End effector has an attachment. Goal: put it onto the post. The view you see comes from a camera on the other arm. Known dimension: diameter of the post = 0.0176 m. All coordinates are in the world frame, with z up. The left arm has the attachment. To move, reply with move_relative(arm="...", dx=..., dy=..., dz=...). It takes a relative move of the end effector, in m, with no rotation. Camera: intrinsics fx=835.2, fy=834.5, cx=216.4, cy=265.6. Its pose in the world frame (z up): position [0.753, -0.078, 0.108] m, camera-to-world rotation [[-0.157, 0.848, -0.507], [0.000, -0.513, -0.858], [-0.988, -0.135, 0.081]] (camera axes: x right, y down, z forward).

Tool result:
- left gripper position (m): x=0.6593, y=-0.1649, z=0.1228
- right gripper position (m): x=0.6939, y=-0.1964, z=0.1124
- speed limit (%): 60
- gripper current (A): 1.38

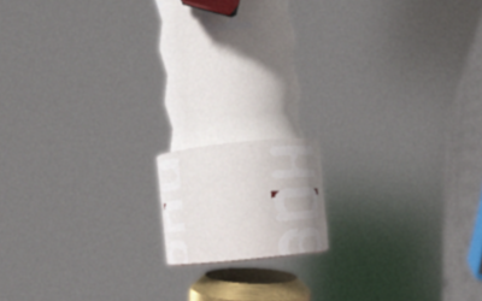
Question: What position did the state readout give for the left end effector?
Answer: x=0.6593, y=-0.1649, z=0.1228
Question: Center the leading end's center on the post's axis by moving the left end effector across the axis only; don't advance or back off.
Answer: move_relative(arm="left", dx=0.0013, dy=0.0016, dz=-0.0006)
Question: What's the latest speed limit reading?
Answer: 60%
